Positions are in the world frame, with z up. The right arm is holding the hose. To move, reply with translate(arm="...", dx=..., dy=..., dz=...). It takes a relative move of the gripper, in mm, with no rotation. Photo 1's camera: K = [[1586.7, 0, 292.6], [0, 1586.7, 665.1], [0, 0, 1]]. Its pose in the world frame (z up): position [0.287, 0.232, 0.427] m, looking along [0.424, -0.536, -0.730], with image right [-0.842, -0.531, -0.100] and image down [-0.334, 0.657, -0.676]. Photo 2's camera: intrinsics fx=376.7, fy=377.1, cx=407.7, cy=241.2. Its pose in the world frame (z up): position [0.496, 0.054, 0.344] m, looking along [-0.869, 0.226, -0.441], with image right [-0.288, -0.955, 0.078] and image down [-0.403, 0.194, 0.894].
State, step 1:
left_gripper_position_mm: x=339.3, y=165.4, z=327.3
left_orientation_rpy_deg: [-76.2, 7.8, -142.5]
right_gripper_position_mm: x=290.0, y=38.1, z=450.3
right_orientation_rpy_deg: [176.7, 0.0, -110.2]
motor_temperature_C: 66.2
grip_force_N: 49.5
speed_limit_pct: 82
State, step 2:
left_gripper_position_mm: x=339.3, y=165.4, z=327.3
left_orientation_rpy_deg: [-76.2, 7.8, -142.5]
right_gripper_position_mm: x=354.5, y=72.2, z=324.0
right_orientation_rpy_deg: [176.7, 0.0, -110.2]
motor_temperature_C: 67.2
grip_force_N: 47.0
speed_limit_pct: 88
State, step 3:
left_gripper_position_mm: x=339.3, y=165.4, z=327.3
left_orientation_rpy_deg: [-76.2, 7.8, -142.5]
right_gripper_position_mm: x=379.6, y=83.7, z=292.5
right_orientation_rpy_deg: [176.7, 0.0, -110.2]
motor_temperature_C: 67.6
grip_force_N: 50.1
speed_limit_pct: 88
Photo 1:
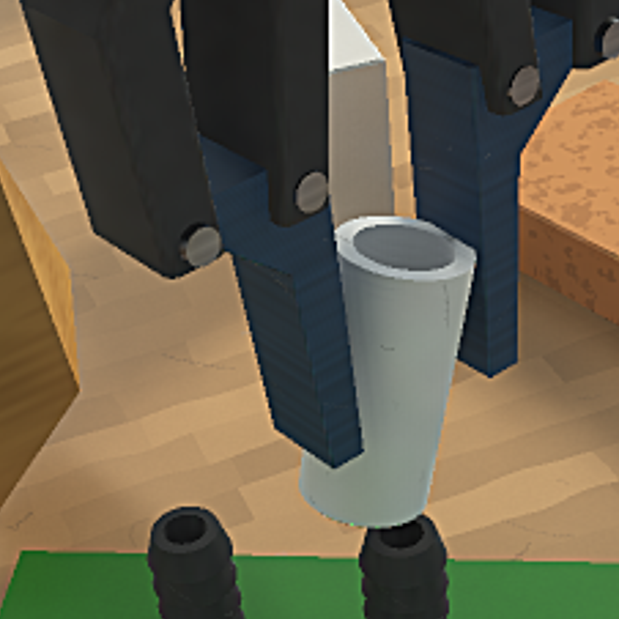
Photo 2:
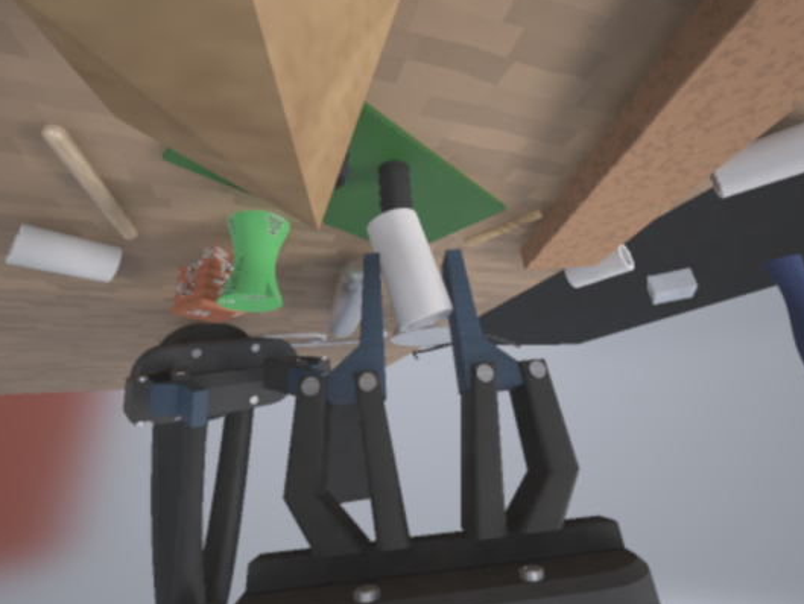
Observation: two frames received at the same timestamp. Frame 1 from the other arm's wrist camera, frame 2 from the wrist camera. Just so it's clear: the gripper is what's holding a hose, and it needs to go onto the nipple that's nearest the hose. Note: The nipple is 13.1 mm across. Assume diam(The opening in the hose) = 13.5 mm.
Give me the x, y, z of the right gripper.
x=379.6, y=83.7, z=292.5
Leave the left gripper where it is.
translate(arm="left", dx=0.0, dy=0.0, dz=0.0)
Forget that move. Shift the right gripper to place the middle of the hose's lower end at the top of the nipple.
translate(arm="right", dx=-5.6, dy=-0.6, dz=-6.3)
